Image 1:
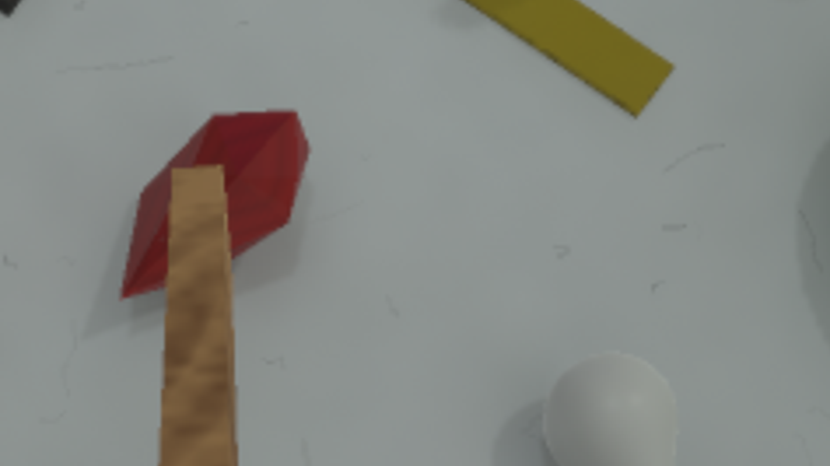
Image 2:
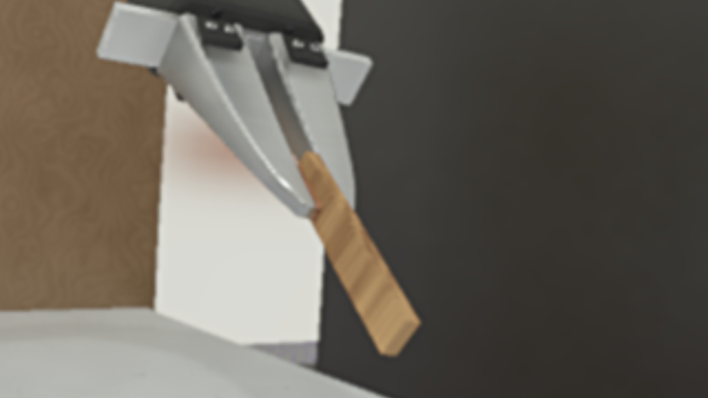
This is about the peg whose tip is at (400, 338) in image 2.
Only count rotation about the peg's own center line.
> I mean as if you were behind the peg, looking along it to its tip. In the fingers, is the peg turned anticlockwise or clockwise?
anticlockwise
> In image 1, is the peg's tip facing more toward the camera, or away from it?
away
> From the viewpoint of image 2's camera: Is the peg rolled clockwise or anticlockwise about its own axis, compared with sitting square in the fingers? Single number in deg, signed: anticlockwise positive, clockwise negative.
-5
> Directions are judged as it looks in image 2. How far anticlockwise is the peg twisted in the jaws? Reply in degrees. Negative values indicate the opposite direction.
-5
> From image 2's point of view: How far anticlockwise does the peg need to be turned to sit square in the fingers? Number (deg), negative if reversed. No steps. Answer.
5
